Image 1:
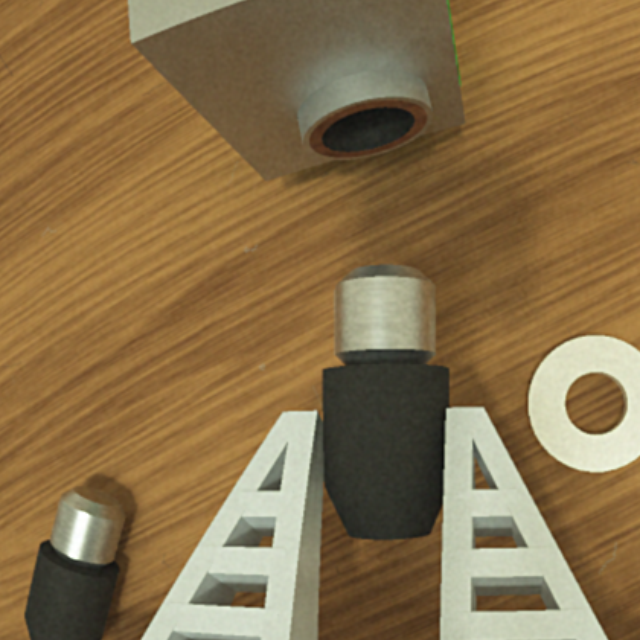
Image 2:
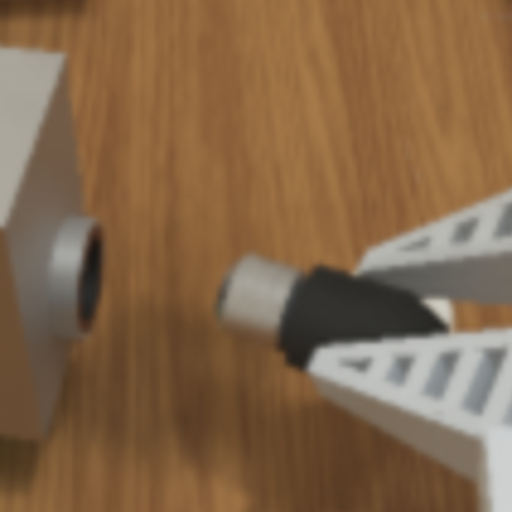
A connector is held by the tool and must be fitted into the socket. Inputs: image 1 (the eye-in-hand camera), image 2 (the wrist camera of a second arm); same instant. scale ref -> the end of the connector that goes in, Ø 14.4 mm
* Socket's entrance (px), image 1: (368, 130)
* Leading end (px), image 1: (385, 272)
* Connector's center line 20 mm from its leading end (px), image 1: (386, 412)
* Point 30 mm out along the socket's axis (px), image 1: (412, 310)
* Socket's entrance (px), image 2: (91, 279)
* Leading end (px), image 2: (227, 291)
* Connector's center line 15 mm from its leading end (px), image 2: (310, 317)
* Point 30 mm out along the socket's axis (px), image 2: (263, 301)
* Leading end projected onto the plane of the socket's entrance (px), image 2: (86, 273)
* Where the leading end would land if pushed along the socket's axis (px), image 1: (350, 124)
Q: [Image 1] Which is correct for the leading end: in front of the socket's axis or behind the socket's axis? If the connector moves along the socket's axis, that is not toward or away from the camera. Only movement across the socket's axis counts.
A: In front
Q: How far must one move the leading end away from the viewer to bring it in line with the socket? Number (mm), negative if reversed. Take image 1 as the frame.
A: 3.7
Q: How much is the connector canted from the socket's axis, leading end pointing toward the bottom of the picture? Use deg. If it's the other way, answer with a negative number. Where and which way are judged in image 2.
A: -10
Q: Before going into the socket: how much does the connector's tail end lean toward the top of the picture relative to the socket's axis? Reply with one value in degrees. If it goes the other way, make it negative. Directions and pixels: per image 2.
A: -10
